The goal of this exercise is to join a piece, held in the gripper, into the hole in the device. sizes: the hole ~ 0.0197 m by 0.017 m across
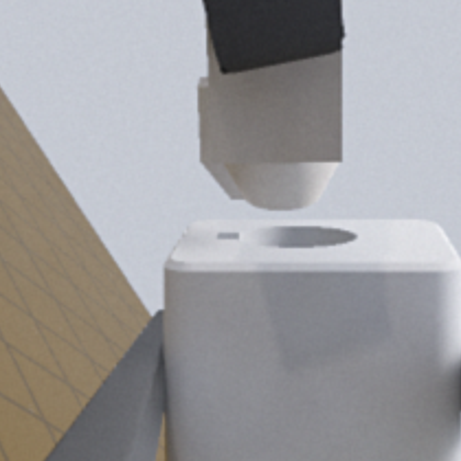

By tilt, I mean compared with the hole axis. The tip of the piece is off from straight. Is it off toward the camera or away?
away
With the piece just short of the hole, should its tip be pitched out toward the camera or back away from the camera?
Out toward the camera
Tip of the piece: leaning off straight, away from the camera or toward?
Away
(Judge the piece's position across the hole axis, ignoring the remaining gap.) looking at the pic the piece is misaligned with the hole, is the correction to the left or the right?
to the right
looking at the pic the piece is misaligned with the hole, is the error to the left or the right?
to the left
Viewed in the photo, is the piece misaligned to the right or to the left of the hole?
Left
